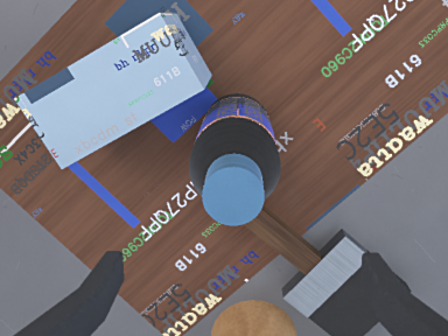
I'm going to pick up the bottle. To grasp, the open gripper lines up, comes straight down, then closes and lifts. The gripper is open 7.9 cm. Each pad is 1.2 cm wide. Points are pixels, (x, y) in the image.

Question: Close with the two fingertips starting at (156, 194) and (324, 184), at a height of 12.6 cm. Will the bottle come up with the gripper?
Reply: Yes
